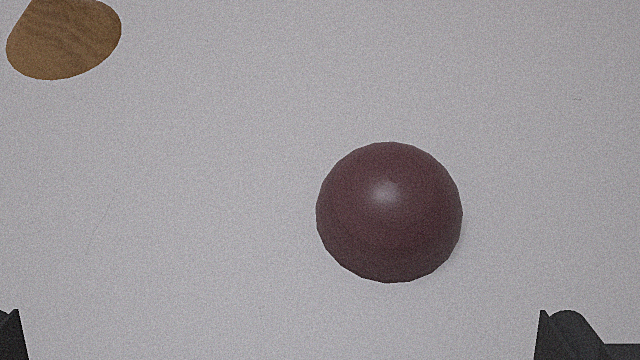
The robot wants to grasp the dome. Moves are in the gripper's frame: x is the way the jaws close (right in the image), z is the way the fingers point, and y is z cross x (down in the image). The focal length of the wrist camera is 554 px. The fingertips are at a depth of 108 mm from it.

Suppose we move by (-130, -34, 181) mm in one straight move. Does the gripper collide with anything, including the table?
Yes.
